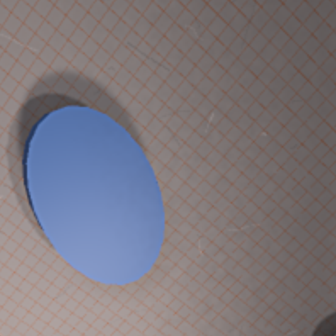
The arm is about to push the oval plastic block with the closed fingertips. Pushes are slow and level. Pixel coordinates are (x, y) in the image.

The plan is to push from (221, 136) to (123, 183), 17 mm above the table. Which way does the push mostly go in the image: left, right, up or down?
left

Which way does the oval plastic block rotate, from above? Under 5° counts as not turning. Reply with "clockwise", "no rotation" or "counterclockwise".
no rotation
